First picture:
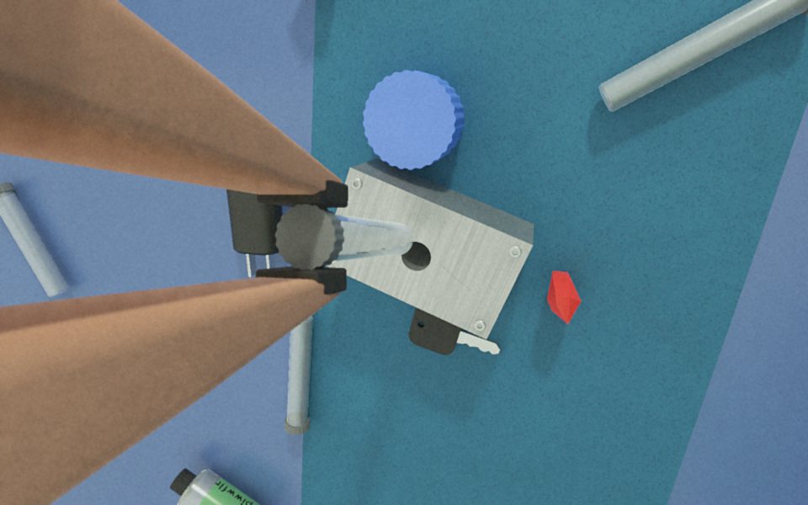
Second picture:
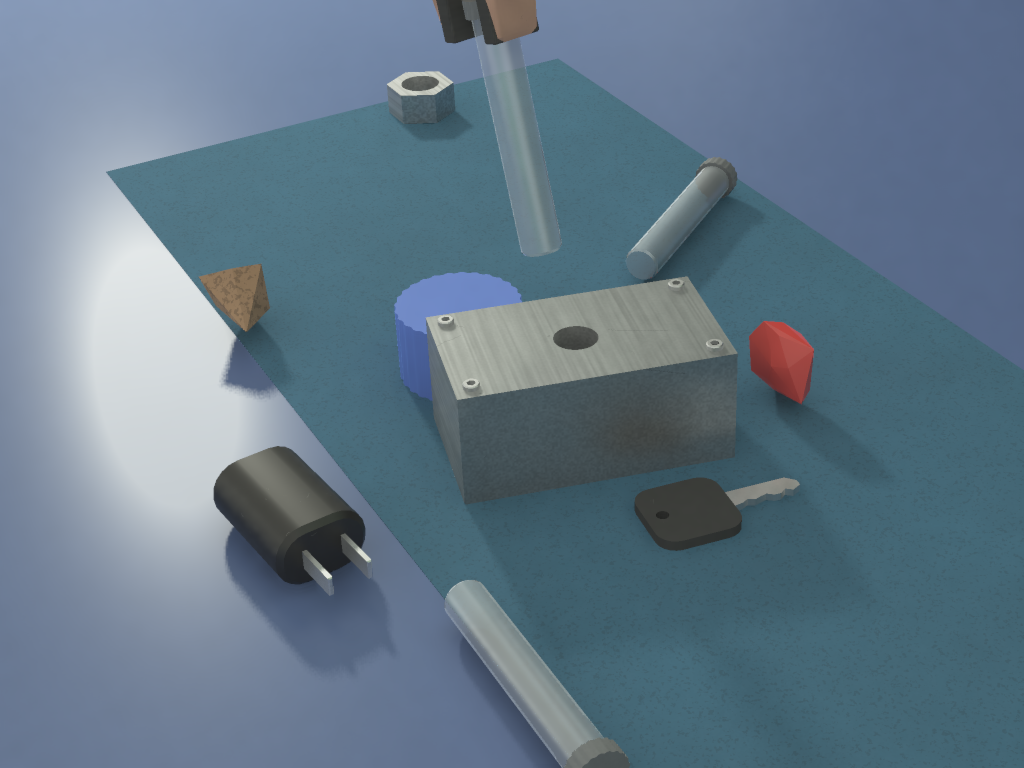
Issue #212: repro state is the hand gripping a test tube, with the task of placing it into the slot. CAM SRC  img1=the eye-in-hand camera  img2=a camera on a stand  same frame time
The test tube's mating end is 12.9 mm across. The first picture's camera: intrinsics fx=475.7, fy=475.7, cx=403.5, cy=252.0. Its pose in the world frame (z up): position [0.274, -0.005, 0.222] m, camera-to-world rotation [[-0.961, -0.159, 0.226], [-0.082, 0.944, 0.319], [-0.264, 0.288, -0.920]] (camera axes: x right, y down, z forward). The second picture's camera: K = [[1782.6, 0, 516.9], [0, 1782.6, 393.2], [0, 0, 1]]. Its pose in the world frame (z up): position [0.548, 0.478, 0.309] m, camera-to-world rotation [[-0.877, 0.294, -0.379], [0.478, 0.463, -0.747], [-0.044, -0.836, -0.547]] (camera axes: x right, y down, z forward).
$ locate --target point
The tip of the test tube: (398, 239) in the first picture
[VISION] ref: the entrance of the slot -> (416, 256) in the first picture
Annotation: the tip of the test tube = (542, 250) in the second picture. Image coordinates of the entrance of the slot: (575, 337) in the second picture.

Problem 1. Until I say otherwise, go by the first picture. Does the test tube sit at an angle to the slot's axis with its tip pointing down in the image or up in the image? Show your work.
Tip at (398, 239)
50 mm back along its center line: (350, 238)
If it were straight, that would be at (352, 282)
The difference has a component of 42.2 px up in the image
At about 3.15 px/mm, that's 42.2 / 3.15 = 13.4 mm
Its back end leans asin(13.4 / 50) = 16° that way, so its tip points down in the image
Answer: down
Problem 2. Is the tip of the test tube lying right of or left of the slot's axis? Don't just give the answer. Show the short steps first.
Tip at (398, 239), slot at (416, 256)
Gap along the axis ≈ 24.8 mm
Pushed straight in, it lands at (413, 224)
Its miss has a component of 2.9 px left
Scale that way ≈ 2.15 px/mm
Offset = 2.9 / 2.15 = 1.3 mm
Answer: left
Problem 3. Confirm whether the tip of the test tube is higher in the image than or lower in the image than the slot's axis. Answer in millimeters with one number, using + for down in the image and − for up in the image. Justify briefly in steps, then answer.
Tip at (398, 239), slot at (416, 256)
Gap along the axis ≈ 24.8 mm
Pushed straight in, it lands at (413, 224)
Its miss has a component of 31.7 px up in the image
Scale that way ≈ 2.12 px/mm
Offset = 31.7 / 2.12 = 15.0 mm
Answer: -15.0
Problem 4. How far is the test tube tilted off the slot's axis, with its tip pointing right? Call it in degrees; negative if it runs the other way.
+1
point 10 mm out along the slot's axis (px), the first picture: (410, 263)
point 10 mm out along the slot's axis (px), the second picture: (574, 310)
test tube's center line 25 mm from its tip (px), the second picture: (525, 172)
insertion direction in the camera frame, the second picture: [0.04, 0.84, 0.55]
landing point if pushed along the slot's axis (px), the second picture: (545, 319)
